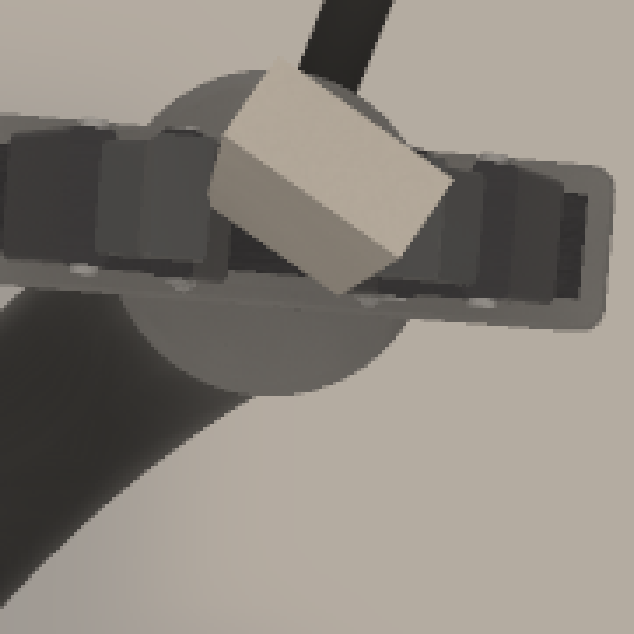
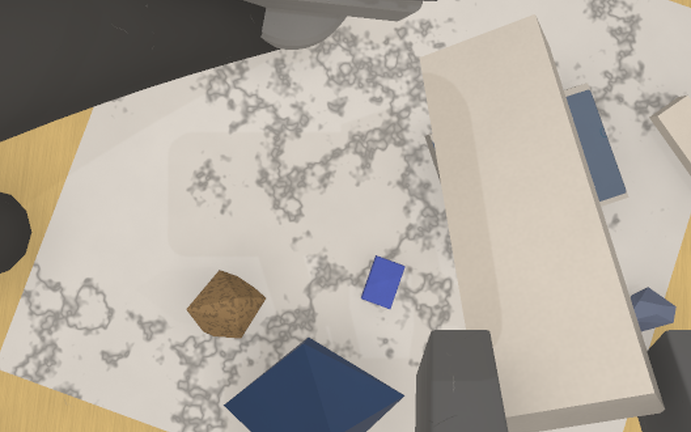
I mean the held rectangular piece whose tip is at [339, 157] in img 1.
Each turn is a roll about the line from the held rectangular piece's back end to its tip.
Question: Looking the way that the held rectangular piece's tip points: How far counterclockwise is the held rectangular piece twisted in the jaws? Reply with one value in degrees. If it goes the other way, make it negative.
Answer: 30.2
